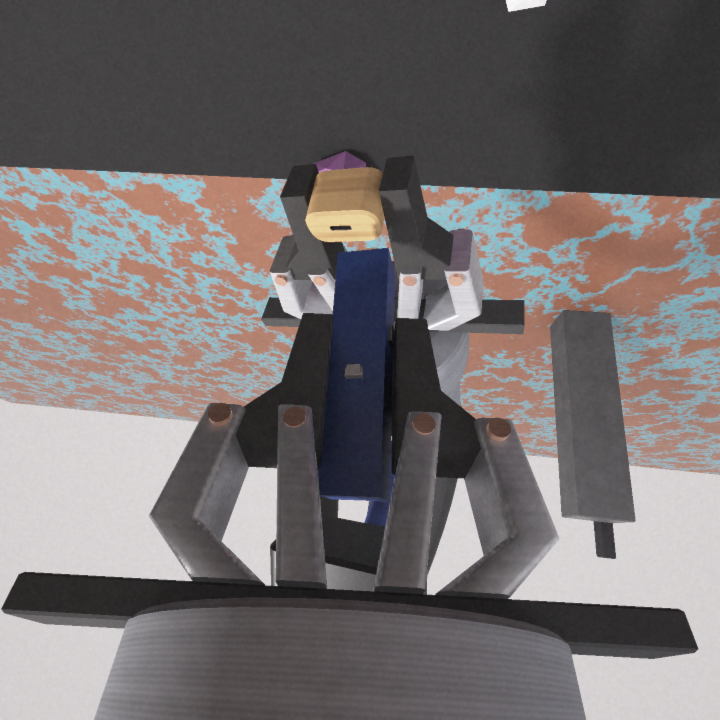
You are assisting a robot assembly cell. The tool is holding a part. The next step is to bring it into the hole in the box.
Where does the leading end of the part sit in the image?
[368, 248]
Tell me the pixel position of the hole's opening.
[340, 228]
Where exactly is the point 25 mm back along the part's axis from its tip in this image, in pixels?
[363, 327]
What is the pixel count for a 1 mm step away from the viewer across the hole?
2.2
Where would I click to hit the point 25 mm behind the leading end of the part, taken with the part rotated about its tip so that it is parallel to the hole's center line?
[354, 327]
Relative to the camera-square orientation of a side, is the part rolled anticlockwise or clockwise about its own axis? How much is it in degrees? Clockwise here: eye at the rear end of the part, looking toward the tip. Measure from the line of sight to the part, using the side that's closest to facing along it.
14° anticlockwise
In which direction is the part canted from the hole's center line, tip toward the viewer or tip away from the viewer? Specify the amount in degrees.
2° away
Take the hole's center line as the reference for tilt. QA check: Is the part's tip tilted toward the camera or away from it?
The tip is tilted 2° away from the camera.
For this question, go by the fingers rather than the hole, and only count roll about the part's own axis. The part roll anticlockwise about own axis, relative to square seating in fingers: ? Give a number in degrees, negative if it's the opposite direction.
14
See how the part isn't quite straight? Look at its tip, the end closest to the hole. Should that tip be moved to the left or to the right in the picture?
Right
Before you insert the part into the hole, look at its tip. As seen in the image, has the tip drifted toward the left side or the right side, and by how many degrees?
The left side, 6 degrees
